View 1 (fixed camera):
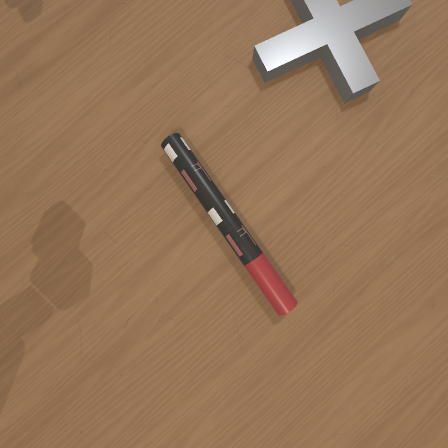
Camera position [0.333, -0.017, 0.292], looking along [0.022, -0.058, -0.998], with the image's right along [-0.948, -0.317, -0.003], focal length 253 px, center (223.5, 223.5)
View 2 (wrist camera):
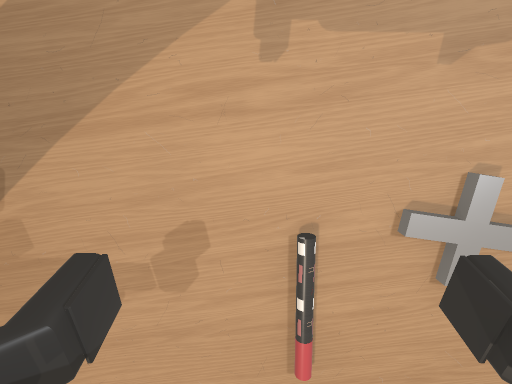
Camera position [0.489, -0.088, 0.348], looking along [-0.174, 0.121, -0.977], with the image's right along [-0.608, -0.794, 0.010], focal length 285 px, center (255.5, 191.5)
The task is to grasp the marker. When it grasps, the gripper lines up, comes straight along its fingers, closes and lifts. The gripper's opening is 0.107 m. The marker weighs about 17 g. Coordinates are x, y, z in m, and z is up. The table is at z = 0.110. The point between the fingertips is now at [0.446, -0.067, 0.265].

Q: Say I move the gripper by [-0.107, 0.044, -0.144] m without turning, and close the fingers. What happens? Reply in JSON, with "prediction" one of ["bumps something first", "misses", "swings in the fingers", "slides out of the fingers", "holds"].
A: {"prediction": "holds"}

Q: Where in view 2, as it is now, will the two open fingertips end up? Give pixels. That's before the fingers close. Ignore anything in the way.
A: [238, 311] and [356, 311]

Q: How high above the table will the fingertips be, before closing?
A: 0.011 m

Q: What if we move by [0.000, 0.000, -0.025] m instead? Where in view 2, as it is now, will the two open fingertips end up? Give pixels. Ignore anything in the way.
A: [144, 248] and [407, 249]

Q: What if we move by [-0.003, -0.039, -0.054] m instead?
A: [231, 183] and [447, 185]

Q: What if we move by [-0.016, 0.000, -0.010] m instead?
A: [159, 297] and [450, 298]

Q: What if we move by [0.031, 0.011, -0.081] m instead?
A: [130, 181] and [312, 183]

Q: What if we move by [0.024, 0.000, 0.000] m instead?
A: [60, 223] and [409, 225]

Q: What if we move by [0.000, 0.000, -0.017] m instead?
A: [136, 257] and [418, 258]

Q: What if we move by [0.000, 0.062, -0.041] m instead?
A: [61, 308] and [281, 308]
